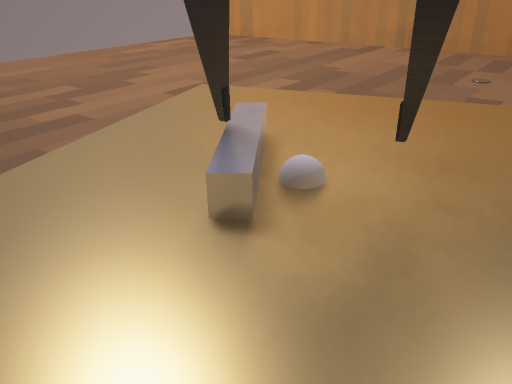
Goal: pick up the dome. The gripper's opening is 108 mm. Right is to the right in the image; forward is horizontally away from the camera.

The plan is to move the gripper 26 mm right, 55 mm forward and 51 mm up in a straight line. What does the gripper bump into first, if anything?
Nothing
